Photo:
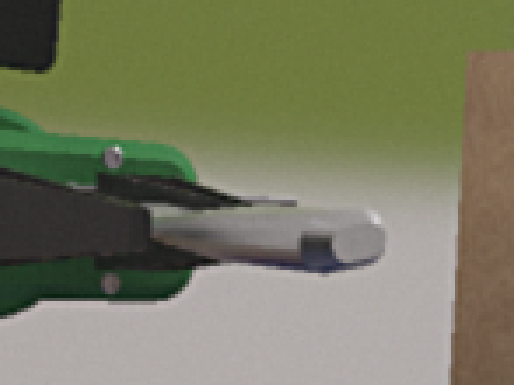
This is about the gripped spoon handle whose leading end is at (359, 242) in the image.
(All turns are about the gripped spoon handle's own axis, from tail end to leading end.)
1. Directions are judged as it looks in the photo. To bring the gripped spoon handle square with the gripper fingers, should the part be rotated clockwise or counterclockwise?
clockwise
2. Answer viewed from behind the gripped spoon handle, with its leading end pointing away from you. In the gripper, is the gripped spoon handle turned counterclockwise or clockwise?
clockwise
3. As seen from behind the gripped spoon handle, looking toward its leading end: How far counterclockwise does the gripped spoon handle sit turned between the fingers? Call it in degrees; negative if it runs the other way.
-11
